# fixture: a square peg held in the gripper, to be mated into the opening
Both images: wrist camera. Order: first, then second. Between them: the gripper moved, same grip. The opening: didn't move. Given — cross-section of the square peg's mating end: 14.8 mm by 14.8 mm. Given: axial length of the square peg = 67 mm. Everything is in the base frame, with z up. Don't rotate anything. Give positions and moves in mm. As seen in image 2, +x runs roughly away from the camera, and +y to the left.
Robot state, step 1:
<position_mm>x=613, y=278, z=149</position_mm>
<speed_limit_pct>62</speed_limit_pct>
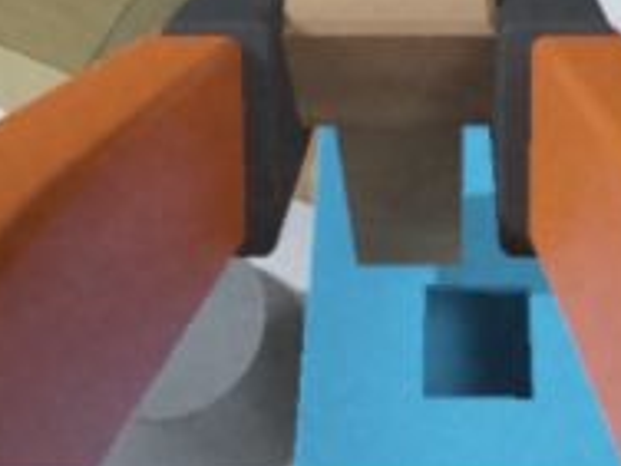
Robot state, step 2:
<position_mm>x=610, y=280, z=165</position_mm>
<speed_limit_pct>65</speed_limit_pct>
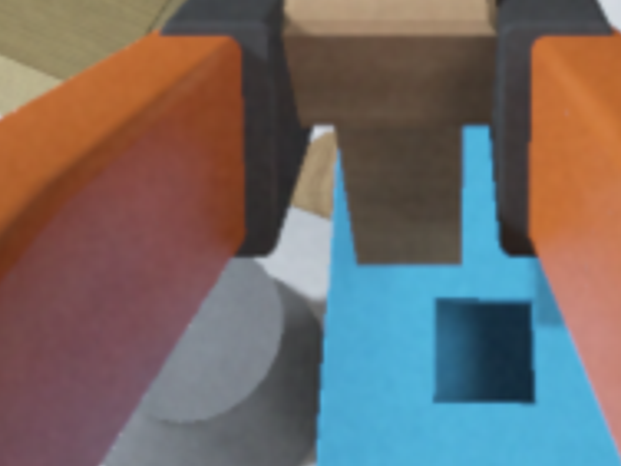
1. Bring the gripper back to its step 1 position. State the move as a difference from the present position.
x=3, y=-2, z=-16
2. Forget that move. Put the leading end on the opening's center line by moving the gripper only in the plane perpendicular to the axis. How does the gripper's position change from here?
x=-10, y=-13, z=0
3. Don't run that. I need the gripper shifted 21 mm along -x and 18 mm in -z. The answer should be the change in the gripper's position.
x=-21, y=0, z=-18
